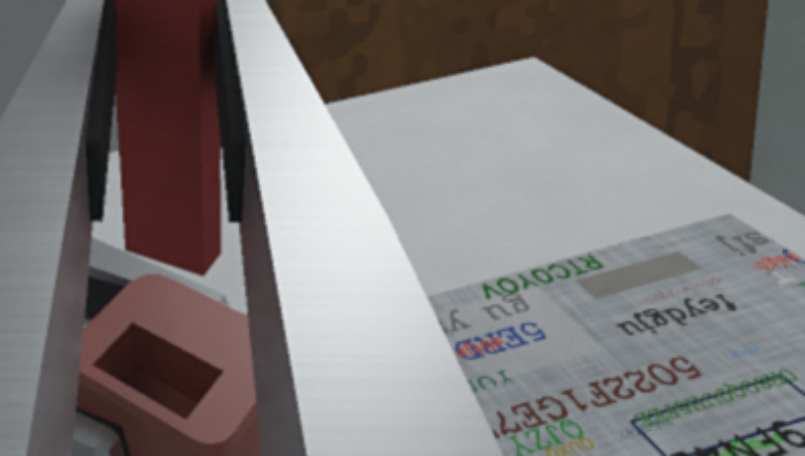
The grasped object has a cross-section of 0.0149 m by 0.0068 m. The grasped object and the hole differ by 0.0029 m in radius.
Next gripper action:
Swing the grasped object's back end 3° closer to the camera, pivoting on its tip. Twist it 6° clockwise, as seen from its back end. Move the grasped object 3 mm left. Then push it straight in.

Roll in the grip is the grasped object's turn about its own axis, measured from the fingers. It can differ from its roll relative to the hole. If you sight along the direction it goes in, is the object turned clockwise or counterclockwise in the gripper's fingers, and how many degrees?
Clockwise, 28 degrees

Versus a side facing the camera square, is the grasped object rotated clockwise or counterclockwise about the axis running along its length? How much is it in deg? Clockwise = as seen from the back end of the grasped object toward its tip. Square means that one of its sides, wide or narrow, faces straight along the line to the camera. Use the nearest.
29° clockwise
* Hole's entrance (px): (157, 367)
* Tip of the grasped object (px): (173, 255)
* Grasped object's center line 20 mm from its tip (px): (169, 153)
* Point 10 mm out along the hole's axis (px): (156, 326)
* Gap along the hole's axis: 26 mm
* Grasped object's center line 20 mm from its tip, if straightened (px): (172, 157)
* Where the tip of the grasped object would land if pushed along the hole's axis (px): (174, 368)
